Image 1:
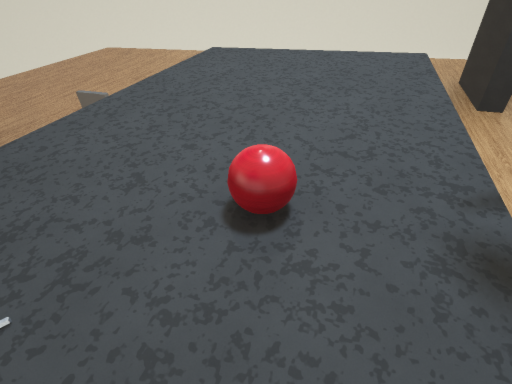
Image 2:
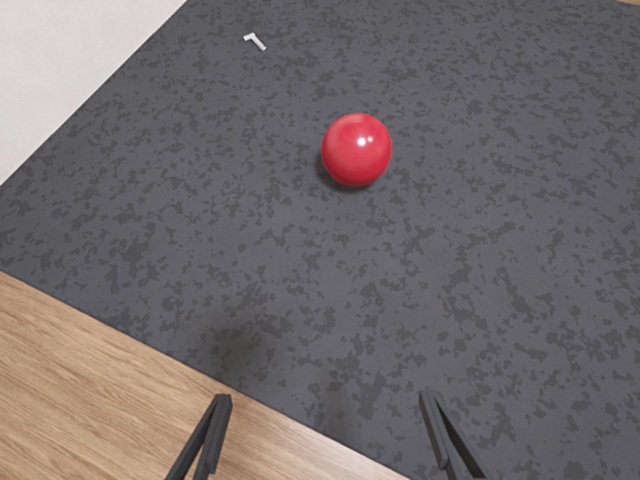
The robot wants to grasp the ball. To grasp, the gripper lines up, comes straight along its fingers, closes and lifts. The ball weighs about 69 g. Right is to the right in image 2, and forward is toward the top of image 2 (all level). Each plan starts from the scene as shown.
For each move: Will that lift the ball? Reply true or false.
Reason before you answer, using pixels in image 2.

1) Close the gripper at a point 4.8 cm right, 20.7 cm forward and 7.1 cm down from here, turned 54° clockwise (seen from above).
Open fingertips: (358, 87) and (411, 133)
Their height above the table: 6.0 cm
Way in: clear.
Between the pads: nothing. They close 0.6 cm to the side of it.
Answer: false

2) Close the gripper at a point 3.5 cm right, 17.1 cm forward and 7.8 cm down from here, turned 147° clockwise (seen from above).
Open fingertips: (335, 169) and (400, 132)
Their height above the table: 5.4 cm
Way in: clear.
The fingers overlap it by 1.1 cm from their tips.
They meet a corner or a slope.
That's too steep for friction to hold.
Answer: false
